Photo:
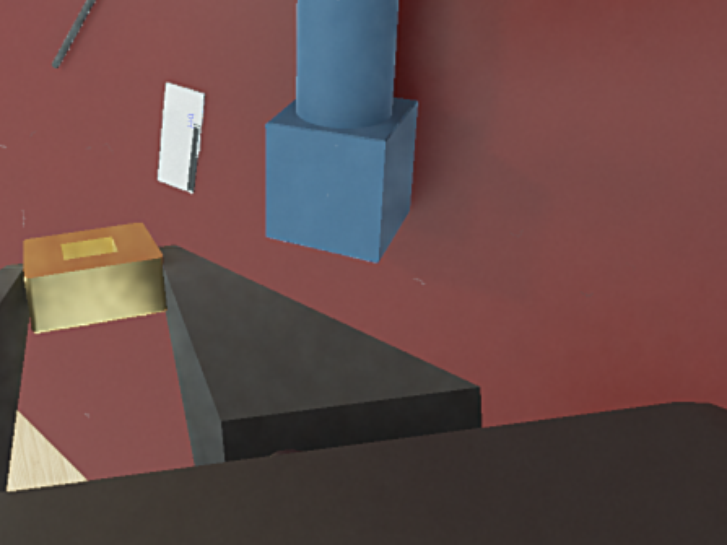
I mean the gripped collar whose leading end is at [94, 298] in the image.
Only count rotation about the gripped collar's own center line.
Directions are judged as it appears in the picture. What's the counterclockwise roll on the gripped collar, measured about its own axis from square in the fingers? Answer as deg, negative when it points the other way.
6

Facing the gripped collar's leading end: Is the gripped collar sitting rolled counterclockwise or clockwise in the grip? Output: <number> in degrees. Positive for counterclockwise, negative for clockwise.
-6

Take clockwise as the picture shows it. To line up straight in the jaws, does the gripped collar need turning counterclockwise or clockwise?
clockwise

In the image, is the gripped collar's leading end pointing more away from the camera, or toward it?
away
